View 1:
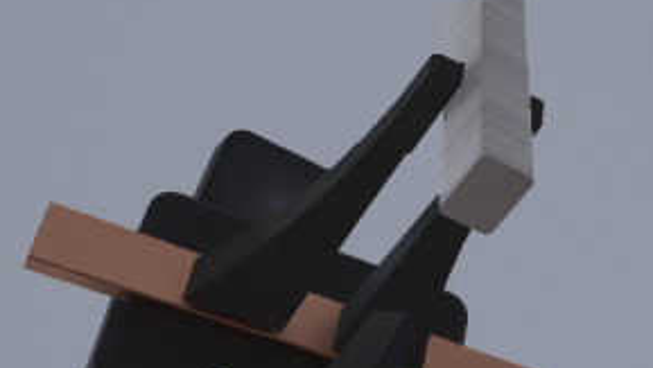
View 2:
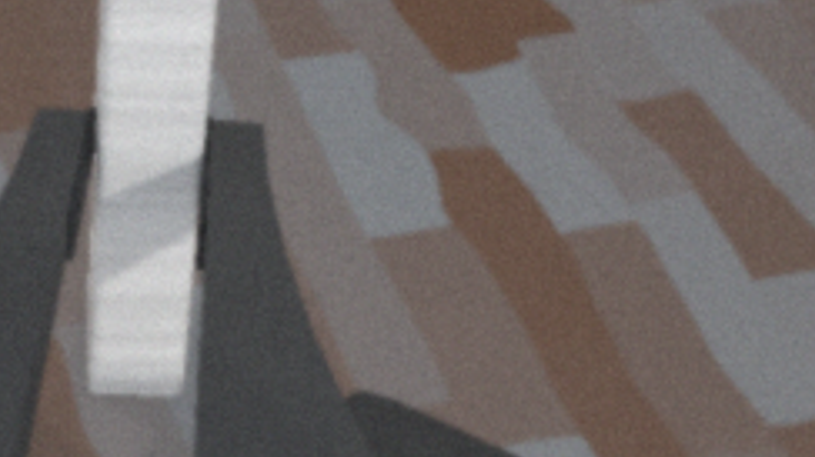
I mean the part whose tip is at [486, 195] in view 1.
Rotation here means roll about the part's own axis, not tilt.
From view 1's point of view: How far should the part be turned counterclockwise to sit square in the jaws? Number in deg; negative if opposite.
6

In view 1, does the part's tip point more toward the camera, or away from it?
Toward

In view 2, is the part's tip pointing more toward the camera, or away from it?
Away
